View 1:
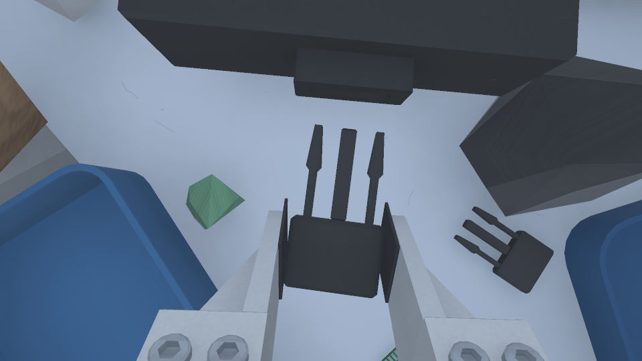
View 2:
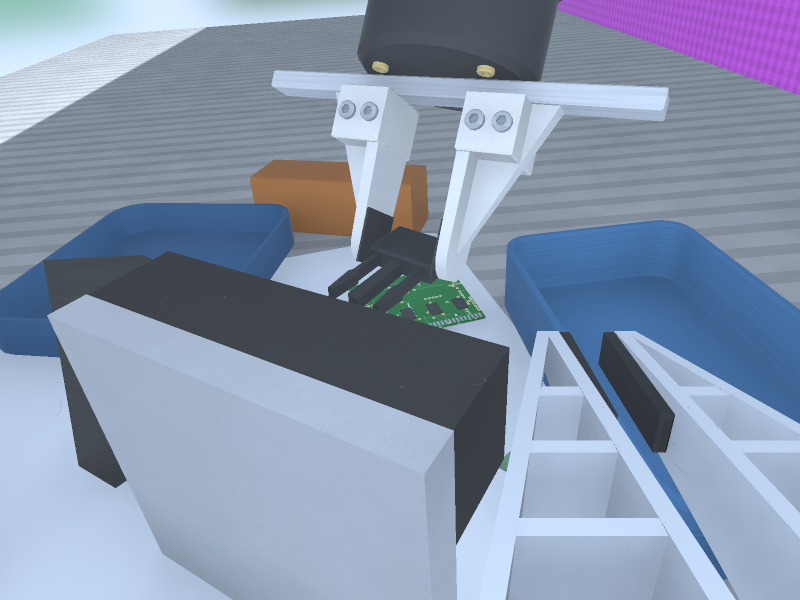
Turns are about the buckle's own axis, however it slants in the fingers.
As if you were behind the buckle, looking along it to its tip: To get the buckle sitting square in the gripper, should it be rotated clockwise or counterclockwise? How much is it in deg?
5 degrees clockwise

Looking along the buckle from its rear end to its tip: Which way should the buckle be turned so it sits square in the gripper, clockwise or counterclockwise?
Clockwise

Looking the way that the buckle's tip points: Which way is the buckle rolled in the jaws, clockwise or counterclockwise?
Counterclockwise
